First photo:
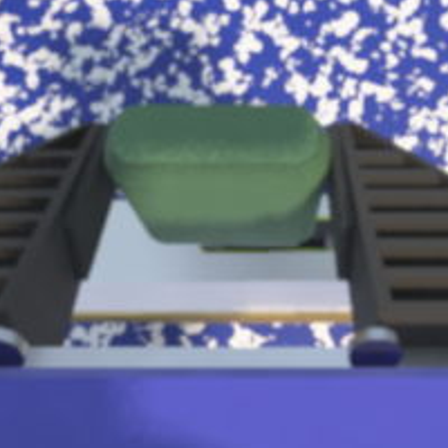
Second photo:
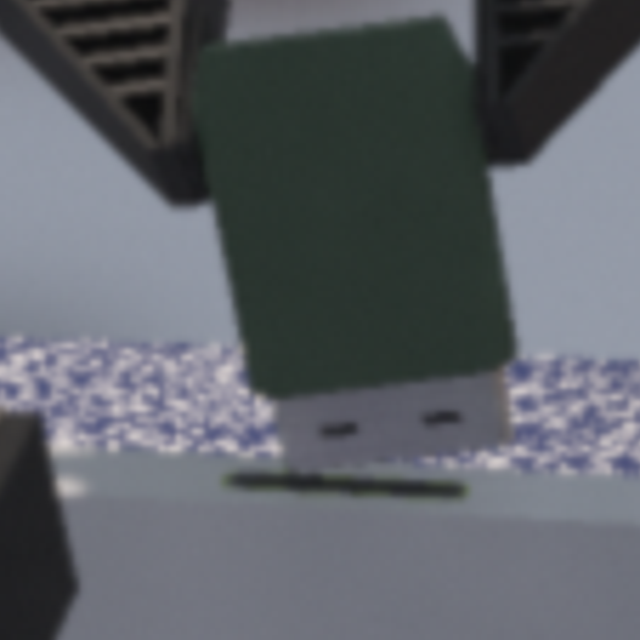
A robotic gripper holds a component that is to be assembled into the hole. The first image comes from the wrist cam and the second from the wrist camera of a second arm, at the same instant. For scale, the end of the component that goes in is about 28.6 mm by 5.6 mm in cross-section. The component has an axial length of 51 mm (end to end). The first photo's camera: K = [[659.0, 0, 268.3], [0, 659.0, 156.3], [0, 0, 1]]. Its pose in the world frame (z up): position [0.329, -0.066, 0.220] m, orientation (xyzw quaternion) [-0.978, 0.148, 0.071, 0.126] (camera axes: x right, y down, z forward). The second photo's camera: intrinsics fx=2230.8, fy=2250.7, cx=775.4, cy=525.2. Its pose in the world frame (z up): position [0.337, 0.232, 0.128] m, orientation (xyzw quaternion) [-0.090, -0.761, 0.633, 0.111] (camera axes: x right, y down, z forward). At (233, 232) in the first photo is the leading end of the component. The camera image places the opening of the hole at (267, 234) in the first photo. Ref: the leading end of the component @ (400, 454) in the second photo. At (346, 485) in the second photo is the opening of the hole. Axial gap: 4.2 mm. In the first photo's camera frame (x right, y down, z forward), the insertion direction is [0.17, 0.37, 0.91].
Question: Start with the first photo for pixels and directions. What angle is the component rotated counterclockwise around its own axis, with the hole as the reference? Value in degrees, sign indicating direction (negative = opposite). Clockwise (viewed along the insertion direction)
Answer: 2
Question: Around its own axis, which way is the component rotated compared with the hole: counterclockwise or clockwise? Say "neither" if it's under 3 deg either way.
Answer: neither
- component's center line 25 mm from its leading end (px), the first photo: (226, 194)
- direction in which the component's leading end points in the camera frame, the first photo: [0.00, 0.38, 0.93]
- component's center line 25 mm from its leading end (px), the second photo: (363, 254)
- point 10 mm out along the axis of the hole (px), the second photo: (345, 407)
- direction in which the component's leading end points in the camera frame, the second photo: [0.12, 0.94, 0.32]
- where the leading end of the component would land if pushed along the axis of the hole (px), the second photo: (400, 486)
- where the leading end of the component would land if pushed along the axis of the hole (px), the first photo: (237, 238)
